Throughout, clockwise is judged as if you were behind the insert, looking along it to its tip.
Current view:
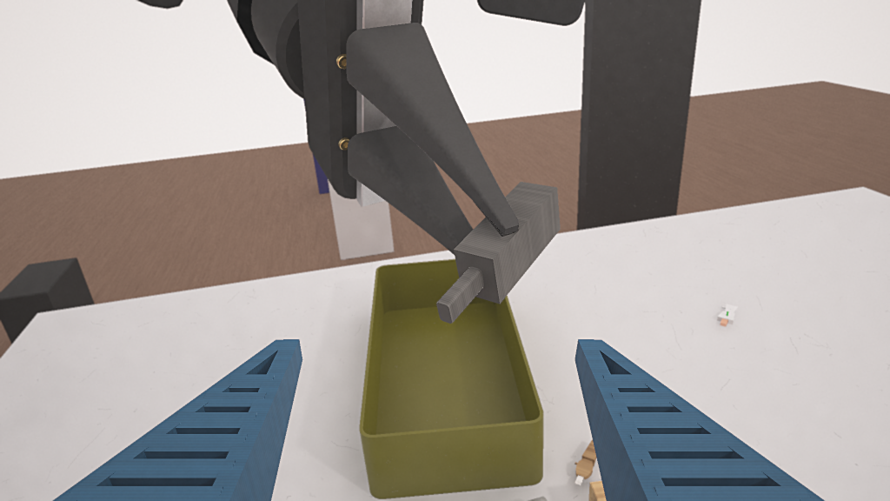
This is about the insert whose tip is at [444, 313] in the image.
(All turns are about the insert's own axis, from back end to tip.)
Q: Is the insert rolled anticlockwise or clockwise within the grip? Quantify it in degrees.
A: 19° clockwise
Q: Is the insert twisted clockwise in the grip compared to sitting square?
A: Yes
